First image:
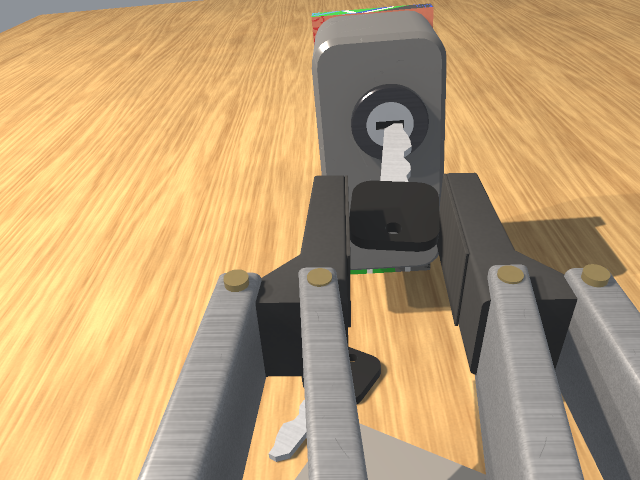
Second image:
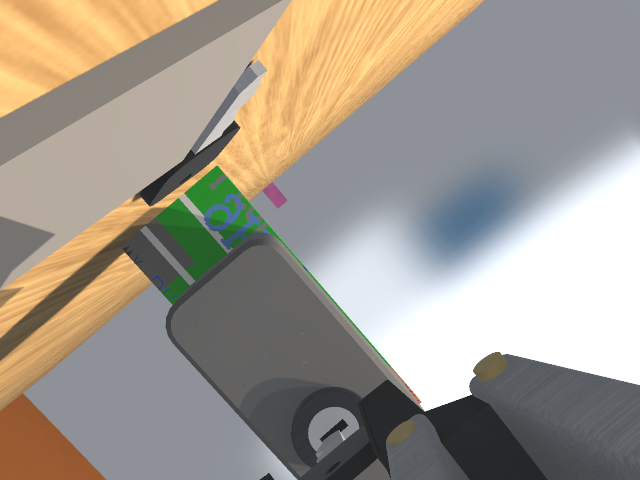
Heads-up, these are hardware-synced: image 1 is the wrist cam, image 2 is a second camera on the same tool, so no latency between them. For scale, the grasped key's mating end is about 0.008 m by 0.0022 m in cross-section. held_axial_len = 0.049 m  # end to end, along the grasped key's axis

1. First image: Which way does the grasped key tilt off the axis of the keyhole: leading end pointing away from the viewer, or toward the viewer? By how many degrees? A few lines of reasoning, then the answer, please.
If it were straight, the grasped key would be seen about 21° from end-on
It's seen about 34° from end-on
Its rear end leans 34 - 21 = 13° away from the viewer, so its leading end points toward the viewer
Final answer: 13° toward

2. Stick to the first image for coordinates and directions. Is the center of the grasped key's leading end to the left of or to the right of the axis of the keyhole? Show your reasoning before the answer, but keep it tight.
Leading end at (398, 126), keyhole at (390, 124)
Gap along the axis ≈ 2.3 mm
Pushed straight in, it lands at (397, 123)
Its miss has a component of 7.7 px to the right
Scale that way ≈ 3.4 px/mm
Offset = 7.7 / 3.4 = 2.3 mm
Final answer: right

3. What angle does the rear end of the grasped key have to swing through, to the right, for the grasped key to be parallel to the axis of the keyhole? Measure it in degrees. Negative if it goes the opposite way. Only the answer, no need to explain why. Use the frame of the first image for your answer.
+9
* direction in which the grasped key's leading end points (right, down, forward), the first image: [0.11, -0.71, 0.70]
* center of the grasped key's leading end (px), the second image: (328, 441)
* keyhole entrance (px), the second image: (333, 432)
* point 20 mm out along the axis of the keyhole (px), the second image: (343, 465)
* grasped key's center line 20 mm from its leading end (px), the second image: (332, 453)
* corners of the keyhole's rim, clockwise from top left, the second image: (319, 439), (342, 418), (348, 425), (325, 445)
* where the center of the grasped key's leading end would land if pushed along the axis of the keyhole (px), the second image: (328, 438)

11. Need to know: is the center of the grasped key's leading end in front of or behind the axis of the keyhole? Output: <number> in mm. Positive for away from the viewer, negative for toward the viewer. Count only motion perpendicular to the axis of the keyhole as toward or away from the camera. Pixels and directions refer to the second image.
+1.1

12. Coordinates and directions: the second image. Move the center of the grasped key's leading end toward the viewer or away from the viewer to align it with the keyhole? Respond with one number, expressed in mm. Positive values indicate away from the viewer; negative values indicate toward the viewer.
-1.1
